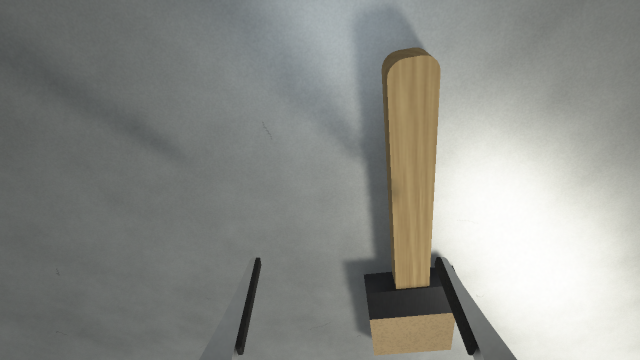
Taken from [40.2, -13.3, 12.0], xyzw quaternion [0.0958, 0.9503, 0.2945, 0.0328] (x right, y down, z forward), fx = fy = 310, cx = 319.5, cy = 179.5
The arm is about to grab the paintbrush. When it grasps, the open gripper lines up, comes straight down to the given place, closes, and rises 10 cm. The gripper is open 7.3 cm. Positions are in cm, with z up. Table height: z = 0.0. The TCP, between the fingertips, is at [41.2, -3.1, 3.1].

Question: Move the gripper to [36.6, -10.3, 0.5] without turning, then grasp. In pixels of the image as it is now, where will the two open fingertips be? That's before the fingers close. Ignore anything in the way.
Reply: [335, 45] and [549, 43]

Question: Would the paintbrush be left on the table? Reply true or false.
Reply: true

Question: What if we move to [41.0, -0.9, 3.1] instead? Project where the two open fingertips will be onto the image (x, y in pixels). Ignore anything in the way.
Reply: [279, 293] and [438, 292]

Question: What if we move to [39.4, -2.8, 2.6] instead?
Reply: [304, 249] and [473, 249]

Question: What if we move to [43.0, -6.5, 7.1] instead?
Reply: [131, 301] and [410, 300]

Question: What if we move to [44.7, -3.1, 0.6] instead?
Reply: [201, 231] and [347, 231]

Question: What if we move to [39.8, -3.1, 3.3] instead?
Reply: [293, 260] and [471, 259]

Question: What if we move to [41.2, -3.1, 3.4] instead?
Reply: [259, 265] and [436, 265]
